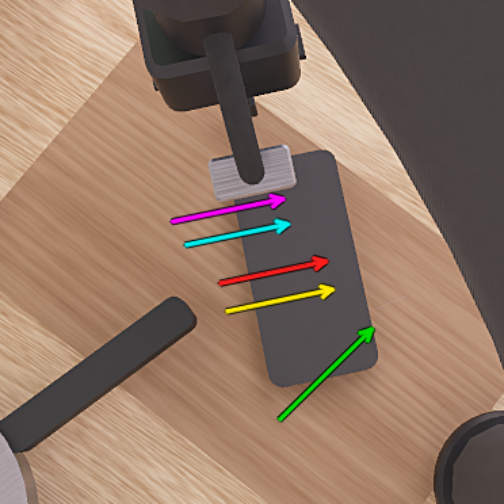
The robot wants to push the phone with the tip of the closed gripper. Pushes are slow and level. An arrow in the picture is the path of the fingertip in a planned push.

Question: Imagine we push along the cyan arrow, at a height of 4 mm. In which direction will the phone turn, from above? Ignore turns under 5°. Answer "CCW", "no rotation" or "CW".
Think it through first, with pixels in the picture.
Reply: The push goes from (186, 244) to (287, 224).
In the picture, it goes mostly right.
The center of mass is at (303, 266).
The push's line passes above the center of mass.
Pushing right, above the center of mass, turns it clockwise.
Answer: CW
